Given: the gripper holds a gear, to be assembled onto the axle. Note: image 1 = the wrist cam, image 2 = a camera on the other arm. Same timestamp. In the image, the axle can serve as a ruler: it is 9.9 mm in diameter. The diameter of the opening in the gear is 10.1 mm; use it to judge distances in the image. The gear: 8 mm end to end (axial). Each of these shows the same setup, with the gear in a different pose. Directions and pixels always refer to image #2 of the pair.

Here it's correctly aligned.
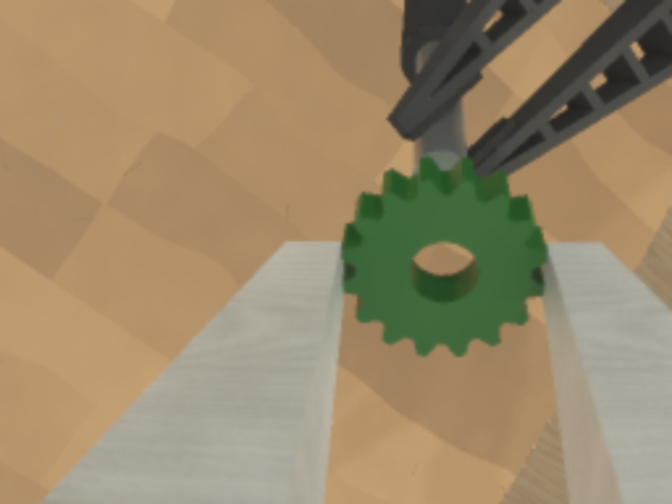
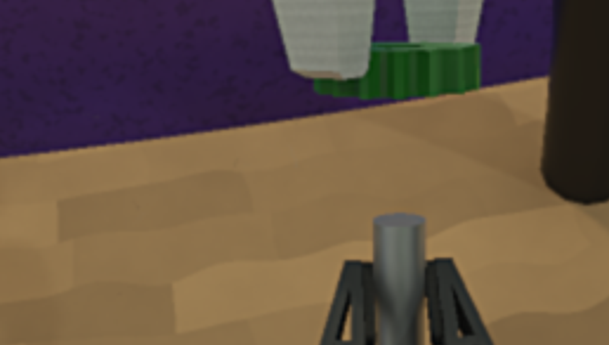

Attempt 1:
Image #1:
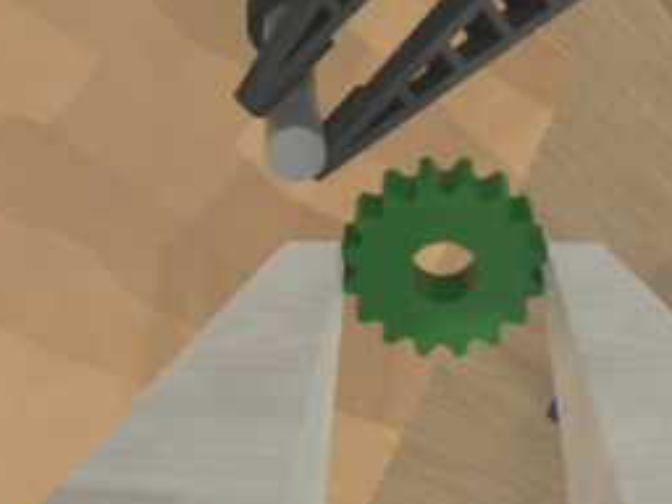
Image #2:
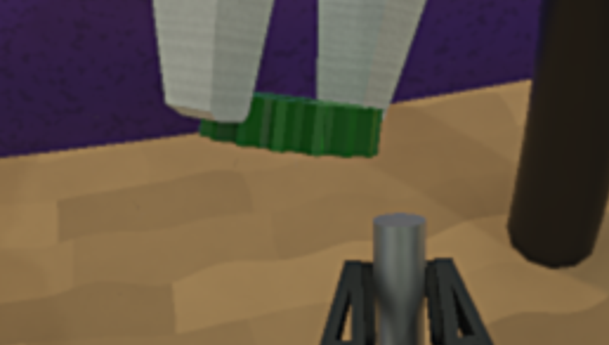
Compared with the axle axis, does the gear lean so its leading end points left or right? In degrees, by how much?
Left, 8 deg
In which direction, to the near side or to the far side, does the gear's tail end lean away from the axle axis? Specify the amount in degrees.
Far side, 5 deg
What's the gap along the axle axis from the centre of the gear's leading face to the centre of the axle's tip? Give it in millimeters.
16.9 mm
